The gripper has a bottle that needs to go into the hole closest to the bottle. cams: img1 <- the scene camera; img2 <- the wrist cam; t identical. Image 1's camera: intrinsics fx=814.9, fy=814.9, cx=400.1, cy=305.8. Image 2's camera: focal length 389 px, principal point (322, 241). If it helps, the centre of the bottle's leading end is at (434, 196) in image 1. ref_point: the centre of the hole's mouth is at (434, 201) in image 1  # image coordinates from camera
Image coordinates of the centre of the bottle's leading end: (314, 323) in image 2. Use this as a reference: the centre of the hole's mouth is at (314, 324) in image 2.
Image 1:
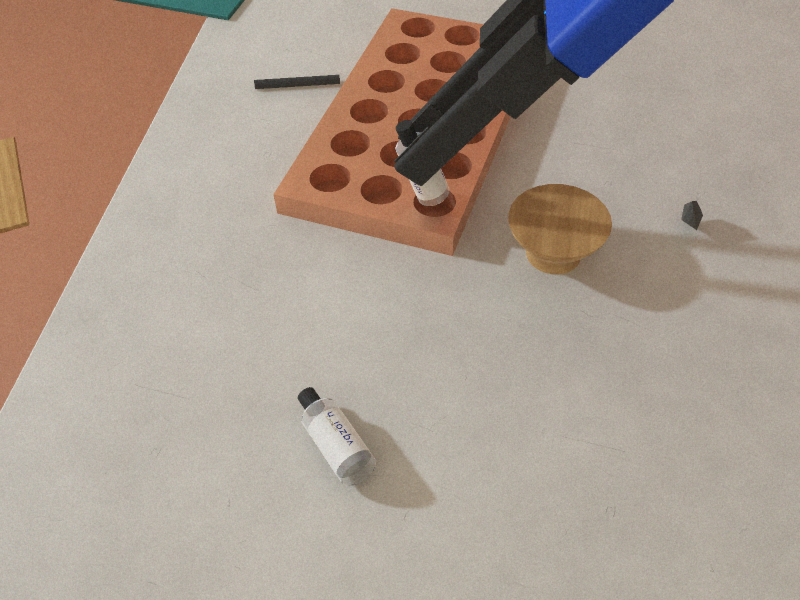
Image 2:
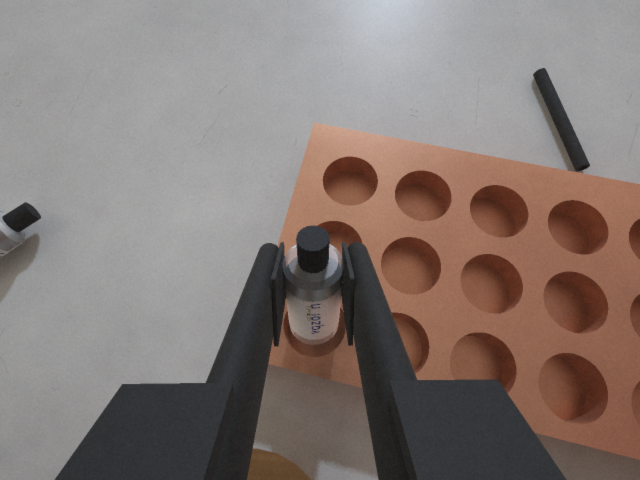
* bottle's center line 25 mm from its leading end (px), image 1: (422, 167)
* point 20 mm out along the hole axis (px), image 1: (434, 178)
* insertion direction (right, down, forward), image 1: [0.03, 0.62, 0.78]
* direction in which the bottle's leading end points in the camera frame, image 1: [0.35, 0.63, 0.69]
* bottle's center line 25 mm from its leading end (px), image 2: (313, 293)
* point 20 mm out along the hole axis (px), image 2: (312, 317)
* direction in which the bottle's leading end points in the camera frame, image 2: [-0.01, 0.63, 0.78]
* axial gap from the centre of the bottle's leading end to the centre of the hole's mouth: 4.5 mm
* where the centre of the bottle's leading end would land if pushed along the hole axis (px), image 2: (314, 325)
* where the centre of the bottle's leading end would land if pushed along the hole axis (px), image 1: (434, 201)
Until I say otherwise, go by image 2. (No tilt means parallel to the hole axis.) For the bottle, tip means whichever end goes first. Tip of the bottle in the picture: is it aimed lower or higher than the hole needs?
lower
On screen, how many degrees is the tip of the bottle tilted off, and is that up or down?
19°, down
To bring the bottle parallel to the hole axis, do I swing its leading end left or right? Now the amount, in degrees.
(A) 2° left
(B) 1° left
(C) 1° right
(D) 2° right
D
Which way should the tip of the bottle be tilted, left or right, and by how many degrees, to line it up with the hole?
Right, 2 degrees
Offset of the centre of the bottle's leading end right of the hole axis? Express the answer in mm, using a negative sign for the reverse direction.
-0.1
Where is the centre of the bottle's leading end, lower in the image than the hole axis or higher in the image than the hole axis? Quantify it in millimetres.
0.2 mm lower
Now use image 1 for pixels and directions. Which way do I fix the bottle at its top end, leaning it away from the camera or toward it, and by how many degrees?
Toward the camera, 3°
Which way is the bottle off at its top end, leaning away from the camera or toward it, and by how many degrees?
Away from the camera, 3°
